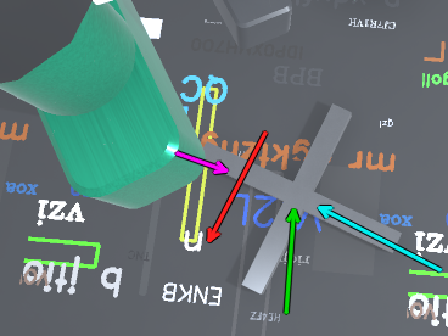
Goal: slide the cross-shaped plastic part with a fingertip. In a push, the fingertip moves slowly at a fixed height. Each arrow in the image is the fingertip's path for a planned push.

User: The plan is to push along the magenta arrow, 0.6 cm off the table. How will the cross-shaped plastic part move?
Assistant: It slides along with almost no turn.
